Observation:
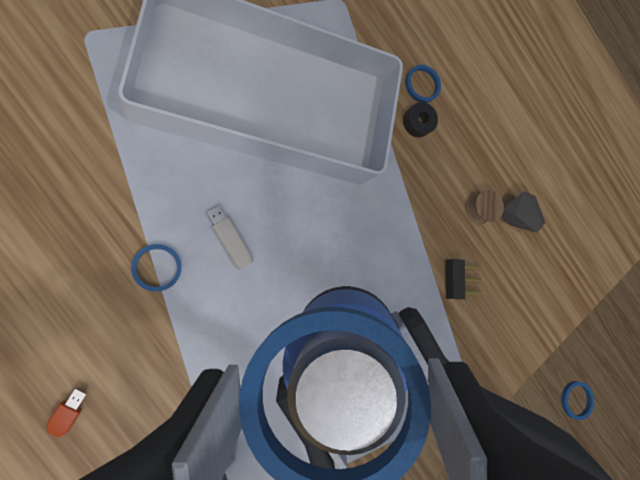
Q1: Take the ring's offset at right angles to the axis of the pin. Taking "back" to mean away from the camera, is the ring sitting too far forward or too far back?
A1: too far forward

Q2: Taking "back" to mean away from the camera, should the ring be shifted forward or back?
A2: back

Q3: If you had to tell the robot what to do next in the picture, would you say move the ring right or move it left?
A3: I'd say move it right.

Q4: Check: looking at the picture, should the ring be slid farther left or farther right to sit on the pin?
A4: Farther right

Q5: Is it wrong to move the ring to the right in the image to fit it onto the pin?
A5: No
